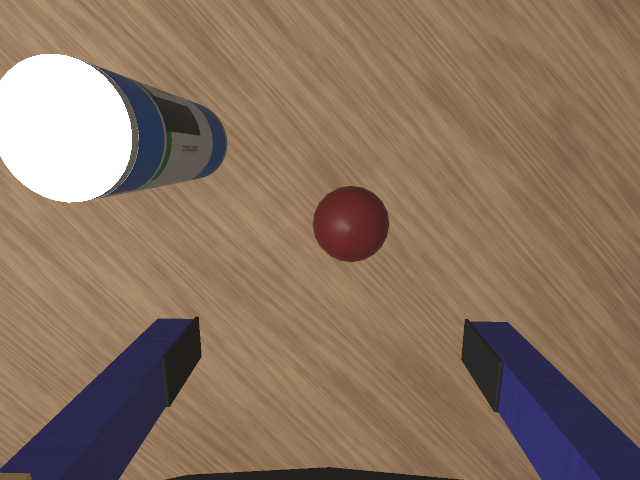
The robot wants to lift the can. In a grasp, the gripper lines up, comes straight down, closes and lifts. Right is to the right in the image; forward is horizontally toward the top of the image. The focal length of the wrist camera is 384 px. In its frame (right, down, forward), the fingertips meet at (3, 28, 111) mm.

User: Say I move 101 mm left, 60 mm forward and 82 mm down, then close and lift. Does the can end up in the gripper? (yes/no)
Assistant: yes

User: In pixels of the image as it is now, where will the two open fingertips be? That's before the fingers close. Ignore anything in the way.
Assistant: (39, 136) and (197, 136)

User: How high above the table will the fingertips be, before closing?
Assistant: 94 mm

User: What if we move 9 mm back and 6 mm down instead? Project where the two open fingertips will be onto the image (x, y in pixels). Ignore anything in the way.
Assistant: (209, 353) and (453, 356)
